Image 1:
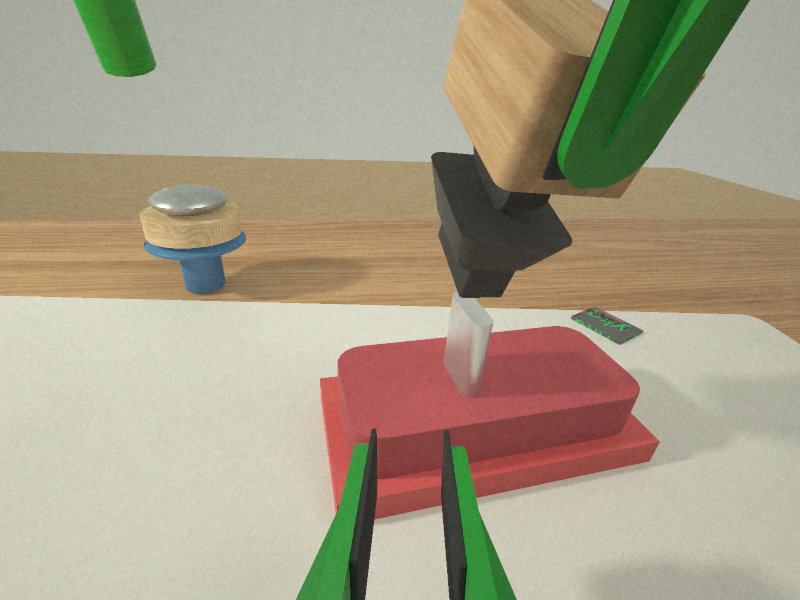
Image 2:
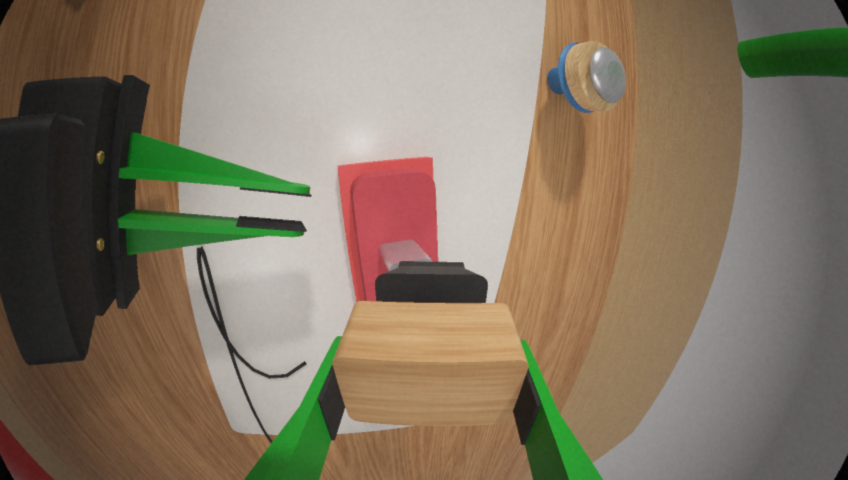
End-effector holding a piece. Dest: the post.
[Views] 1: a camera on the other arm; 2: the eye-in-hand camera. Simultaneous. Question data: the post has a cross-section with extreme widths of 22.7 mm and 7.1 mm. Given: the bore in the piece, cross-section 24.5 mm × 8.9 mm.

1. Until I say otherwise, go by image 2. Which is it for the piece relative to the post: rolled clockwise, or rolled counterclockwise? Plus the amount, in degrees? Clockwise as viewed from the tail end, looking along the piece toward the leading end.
clockwise, 2°

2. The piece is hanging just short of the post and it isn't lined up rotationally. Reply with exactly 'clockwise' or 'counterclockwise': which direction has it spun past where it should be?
clockwise
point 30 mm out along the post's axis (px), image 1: (486, 218)
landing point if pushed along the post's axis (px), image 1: (462, 299)

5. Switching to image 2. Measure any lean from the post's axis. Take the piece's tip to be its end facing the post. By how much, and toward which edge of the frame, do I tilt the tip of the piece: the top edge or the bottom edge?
3° toward the bottom edge

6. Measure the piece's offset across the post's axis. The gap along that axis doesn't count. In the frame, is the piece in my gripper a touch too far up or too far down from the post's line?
up
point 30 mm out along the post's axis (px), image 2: (432, 296)

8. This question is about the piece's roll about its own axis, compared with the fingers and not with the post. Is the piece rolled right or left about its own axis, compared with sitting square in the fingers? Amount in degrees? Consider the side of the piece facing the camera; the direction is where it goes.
0°
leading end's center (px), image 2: (431, 274)
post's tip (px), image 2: (411, 267)
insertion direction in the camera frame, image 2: [-0.32, -0.32, 0.89]
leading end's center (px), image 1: (467, 264)
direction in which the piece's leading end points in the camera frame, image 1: [-0.18, 0.65, 0.73]
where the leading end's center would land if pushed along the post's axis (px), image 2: (422, 263)
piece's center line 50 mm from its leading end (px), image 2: (430, 351)

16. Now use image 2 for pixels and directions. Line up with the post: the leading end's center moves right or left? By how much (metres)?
left, 0.0058 m

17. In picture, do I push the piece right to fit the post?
No
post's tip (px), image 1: (472, 307)
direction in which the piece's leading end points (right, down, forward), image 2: [0.03, -0.40, 0.92]
